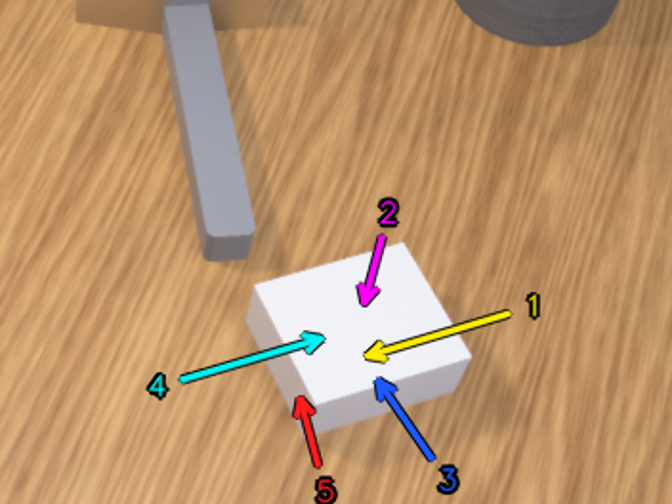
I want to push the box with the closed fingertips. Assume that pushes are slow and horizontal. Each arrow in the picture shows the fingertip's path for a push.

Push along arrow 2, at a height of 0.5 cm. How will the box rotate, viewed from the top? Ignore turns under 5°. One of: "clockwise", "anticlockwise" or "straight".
clockwise
